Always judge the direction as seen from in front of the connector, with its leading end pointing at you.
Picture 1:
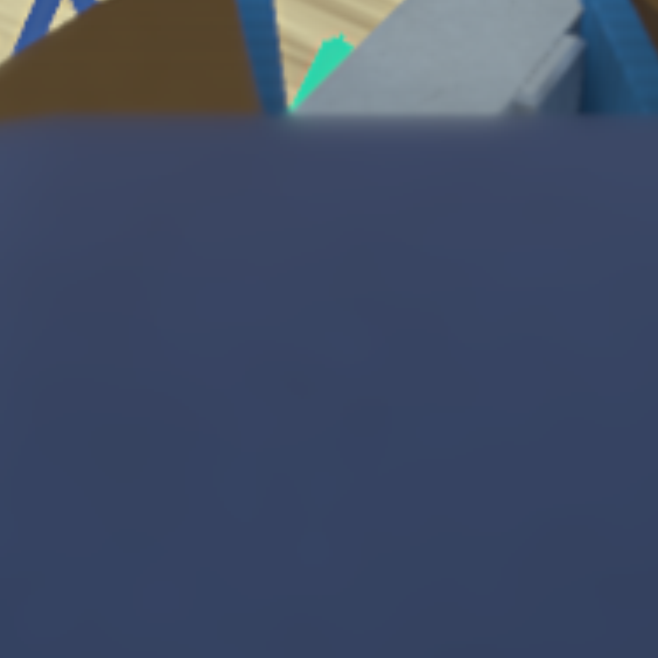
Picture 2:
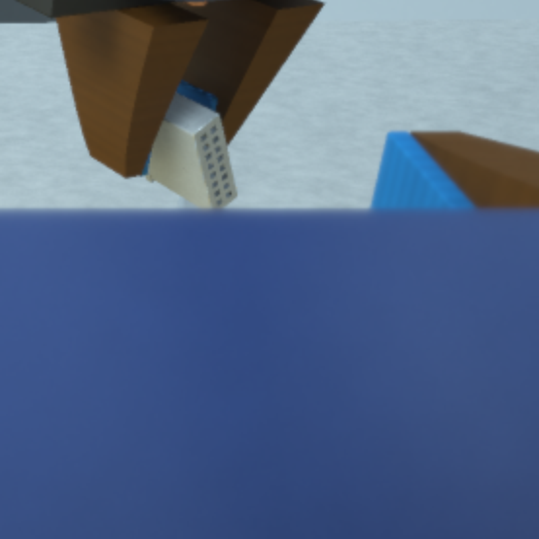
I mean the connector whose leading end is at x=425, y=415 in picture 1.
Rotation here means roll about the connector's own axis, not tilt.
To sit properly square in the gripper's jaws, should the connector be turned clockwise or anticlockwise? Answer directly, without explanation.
Clockwise
